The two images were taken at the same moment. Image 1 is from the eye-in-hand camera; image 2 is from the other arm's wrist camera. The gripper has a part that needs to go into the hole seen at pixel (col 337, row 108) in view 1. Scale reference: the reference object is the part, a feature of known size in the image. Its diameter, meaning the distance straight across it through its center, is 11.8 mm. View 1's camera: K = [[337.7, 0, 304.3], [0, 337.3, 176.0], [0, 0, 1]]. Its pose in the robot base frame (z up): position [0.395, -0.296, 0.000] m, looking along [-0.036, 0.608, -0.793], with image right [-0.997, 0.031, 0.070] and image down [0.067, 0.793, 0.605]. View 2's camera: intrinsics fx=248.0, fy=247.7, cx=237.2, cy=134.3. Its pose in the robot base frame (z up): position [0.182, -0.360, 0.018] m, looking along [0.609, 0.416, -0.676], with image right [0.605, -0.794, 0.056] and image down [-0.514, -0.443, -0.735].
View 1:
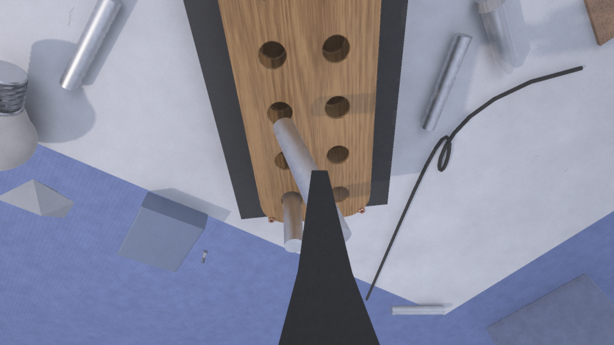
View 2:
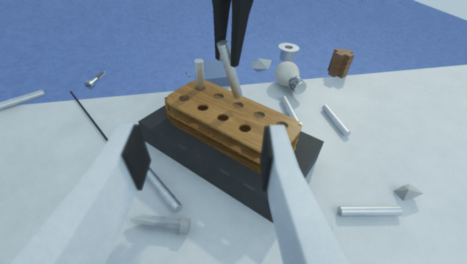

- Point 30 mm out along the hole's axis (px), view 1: (346, 135)
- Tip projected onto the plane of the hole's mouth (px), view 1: (283, 113)
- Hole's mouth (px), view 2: (222, 117)
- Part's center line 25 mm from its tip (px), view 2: (233, 79)
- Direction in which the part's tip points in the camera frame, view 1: [-0.32, -0.69, 0.65]
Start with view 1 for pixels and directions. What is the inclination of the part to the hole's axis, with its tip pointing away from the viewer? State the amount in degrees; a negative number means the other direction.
-11.6
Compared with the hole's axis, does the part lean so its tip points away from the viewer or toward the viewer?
Toward
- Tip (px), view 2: (238, 95)
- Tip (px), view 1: (283, 127)
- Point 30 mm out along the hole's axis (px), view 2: (223, 96)
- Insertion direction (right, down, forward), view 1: [-0.07, -0.61, 0.79]
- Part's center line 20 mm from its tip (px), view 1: (295, 151)
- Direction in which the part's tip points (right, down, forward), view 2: [0.23, 0.64, 0.73]
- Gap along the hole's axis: 16 mm
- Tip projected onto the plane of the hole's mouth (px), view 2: (237, 105)
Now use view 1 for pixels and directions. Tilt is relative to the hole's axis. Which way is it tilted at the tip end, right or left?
left
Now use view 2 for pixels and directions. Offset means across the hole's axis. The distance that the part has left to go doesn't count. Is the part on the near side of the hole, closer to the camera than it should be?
No
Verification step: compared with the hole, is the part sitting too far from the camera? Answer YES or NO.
YES
